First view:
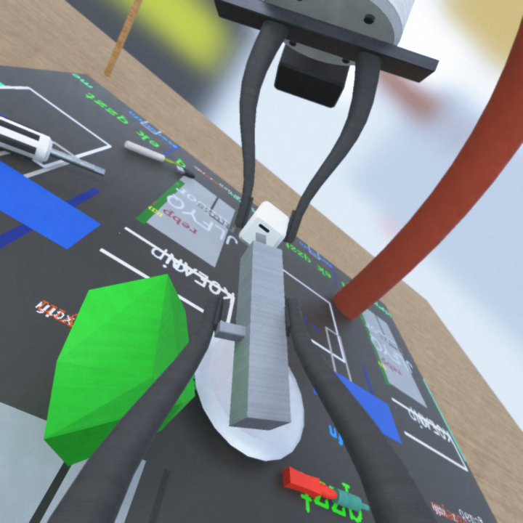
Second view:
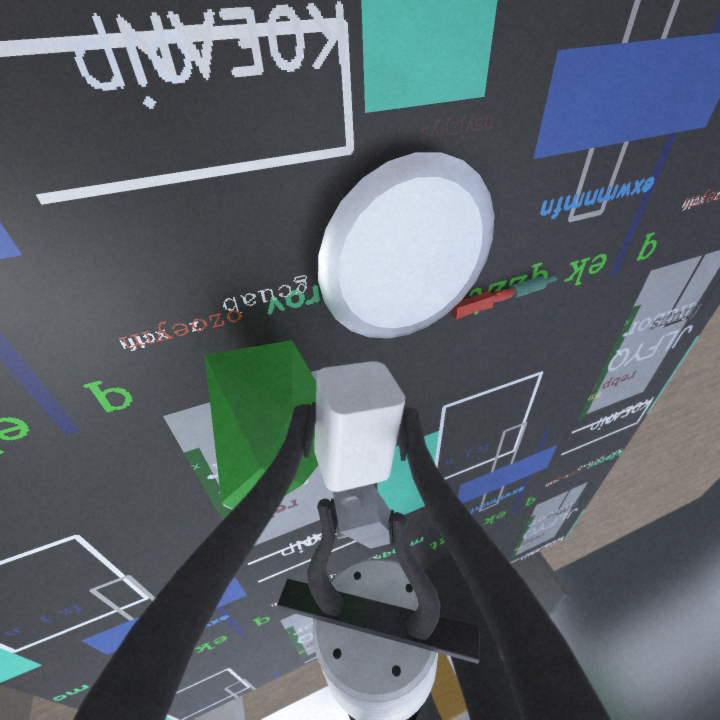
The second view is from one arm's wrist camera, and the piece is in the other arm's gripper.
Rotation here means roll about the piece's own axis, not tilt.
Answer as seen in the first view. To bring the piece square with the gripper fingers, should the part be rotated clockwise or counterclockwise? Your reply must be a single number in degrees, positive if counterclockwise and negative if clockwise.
24

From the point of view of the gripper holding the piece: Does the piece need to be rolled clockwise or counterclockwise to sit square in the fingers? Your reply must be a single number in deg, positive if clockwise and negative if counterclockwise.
-24
